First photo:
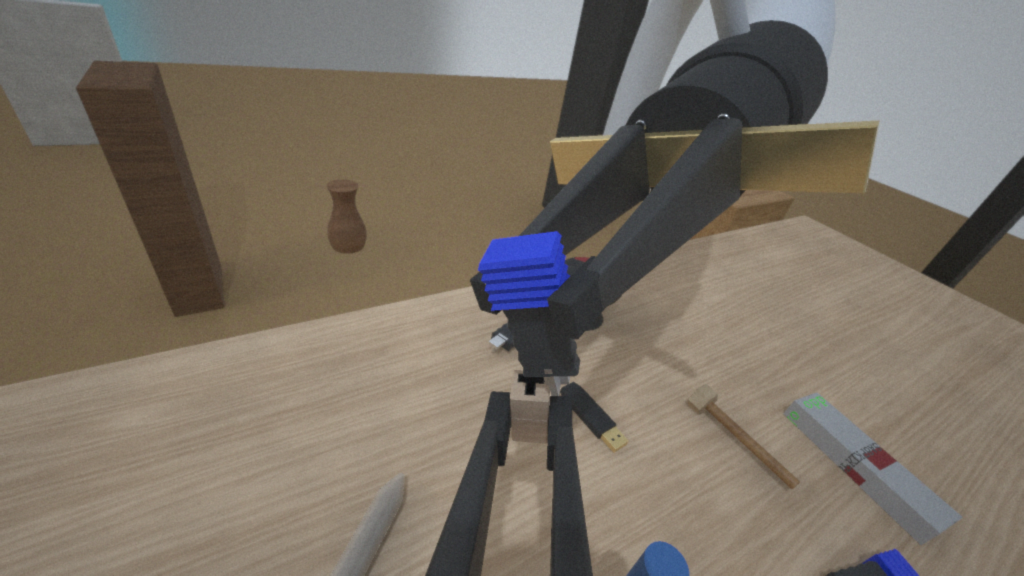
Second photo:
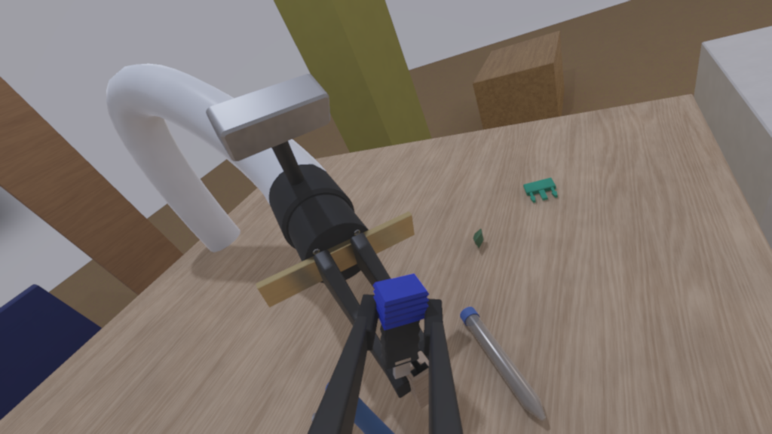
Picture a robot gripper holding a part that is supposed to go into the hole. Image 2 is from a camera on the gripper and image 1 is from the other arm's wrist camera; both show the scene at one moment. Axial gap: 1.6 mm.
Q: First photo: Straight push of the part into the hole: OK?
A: No. Tilt the part's tail end 12.9 degrees right and 3.4 degrees to the near side, pivoting on its tip. Turn it 6.3 degrees counterclockwise, as seen from its tail end. Move the part 8.8 mm left and 2.1 mm to the far side. Then push it straight in.
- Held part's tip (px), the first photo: (557, 387)
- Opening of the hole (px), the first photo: (530, 384)
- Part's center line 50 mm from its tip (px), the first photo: (521, 257)
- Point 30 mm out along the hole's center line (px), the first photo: (530, 316)
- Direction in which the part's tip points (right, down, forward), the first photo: [0.24, 0.82, 0.52]
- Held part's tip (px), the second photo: (399, 370)
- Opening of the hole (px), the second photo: (416, 365)
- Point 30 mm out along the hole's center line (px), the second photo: (404, 325)
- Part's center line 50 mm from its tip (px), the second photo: (400, 292)
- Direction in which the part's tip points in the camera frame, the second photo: [0.01, 0.89, 0.45]
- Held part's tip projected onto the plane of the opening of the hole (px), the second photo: (400, 372)
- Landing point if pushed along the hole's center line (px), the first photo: (556, 390)
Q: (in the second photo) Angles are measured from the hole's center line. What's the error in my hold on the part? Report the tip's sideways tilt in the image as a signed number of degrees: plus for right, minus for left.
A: -13.3°
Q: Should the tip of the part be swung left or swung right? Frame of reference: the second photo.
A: It should be swung right.
